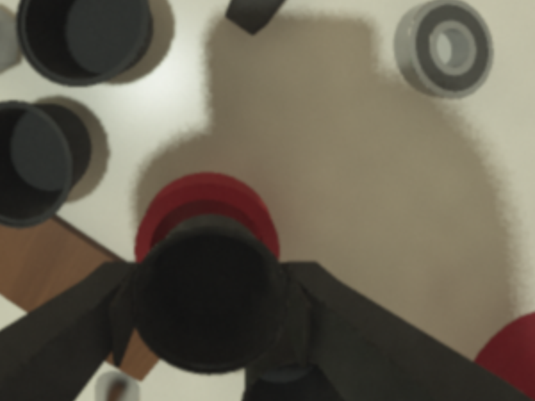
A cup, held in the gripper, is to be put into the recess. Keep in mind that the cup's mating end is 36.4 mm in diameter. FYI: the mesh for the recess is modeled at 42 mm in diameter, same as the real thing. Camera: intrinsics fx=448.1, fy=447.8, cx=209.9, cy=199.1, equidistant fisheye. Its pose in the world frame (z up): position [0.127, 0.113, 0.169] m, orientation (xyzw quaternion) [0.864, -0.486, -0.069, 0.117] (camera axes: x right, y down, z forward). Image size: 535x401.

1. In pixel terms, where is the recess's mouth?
[206, 254]
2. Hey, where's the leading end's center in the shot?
[210, 266]
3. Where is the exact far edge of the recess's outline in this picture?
[205, 304]
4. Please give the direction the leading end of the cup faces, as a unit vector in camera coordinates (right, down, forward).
[0.00, -0.14, 0.99]
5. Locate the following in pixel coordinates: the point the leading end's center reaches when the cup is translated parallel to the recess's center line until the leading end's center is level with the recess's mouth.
[210, 253]
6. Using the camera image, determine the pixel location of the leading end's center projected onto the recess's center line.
[206, 267]
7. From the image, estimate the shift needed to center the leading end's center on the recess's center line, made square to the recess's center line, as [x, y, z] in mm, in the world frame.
[-1.0, 1.0, 0.0]
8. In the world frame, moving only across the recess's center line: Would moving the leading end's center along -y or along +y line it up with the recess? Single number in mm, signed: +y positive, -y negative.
1.0
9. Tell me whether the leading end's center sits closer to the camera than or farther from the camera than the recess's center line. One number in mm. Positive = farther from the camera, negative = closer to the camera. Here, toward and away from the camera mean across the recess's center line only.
-0.4
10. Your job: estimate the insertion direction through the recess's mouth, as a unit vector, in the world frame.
[0.00, 0.00, -1.00]
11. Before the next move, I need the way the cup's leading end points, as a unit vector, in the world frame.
[-0.11, -0.06, -0.99]
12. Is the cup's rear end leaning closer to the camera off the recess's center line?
yes
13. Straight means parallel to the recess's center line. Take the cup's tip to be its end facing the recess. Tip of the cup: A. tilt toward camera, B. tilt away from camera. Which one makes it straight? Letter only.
A
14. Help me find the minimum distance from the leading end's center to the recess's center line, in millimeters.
1.5
